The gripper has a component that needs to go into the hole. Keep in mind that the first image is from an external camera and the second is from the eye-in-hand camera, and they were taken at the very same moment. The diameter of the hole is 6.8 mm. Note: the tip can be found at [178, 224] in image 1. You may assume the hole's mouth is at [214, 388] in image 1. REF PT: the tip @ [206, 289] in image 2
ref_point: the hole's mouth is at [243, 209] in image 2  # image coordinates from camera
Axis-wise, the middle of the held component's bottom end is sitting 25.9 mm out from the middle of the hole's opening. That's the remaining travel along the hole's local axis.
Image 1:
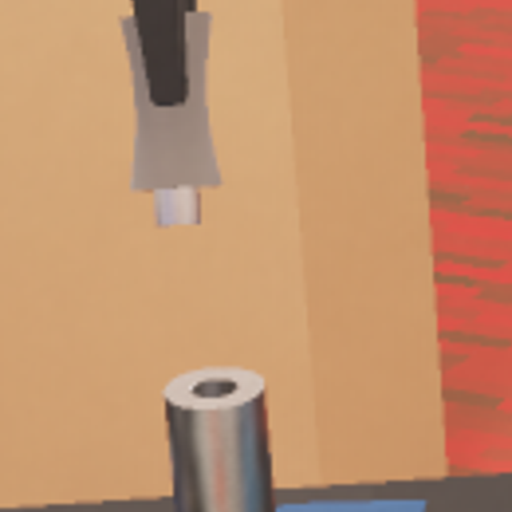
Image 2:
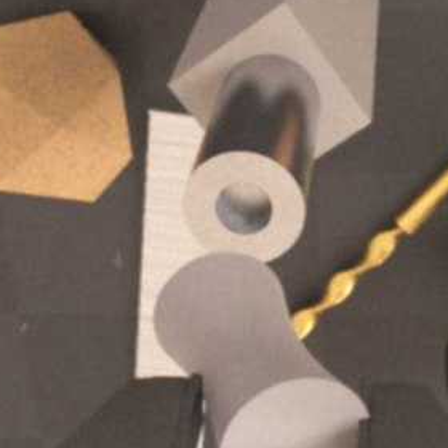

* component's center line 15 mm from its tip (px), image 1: [172, 118]
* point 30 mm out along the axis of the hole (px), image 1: [196, 194]
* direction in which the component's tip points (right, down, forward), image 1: [0.06, 1.00, 0.00]
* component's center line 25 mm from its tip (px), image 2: [280, 418]
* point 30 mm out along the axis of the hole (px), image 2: [211, 335]
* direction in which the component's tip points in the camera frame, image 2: [-0.36, -0.50, 0.79]
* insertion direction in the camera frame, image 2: [0.01, -0.53, 0.85]
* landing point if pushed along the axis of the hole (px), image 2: [234, 186]
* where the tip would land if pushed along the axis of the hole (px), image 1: [194, 391]
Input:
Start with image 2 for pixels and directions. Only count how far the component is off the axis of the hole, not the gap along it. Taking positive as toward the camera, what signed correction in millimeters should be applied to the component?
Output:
-2.5 mm
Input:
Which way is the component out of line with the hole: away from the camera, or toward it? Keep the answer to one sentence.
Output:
It is out of line toward the camera.
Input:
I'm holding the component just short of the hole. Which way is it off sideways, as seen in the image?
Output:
Left.
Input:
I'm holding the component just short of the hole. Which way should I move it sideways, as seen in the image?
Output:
Right.
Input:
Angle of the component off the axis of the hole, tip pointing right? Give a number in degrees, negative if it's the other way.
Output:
-21
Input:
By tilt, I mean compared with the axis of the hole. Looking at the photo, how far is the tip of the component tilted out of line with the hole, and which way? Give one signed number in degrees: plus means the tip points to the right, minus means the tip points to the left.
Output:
-21°
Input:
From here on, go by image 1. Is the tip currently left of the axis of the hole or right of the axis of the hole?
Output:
left
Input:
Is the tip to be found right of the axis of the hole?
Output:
no
